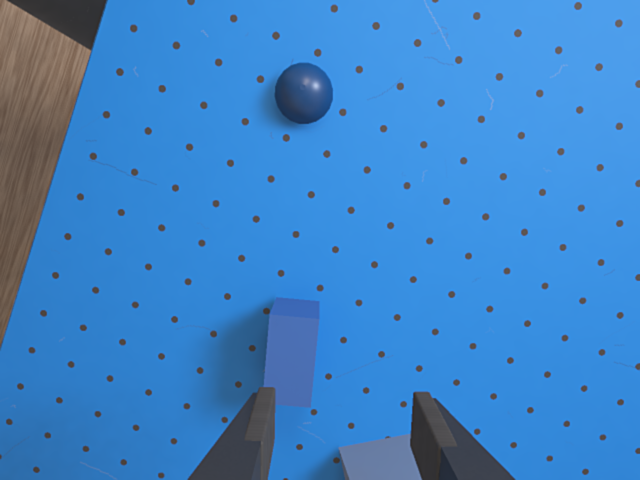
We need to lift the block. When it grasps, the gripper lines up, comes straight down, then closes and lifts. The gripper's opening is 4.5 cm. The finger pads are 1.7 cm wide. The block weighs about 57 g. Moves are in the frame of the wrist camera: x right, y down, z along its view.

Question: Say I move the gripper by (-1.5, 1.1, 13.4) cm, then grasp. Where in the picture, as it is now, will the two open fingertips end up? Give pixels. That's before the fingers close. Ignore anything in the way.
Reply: (274, 345) and (343, 347)

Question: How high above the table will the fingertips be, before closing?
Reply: 1.4 cm

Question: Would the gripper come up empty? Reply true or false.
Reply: true

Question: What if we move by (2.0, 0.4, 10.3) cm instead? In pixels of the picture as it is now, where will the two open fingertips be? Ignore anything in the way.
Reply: (328, 347) and (406, 350)
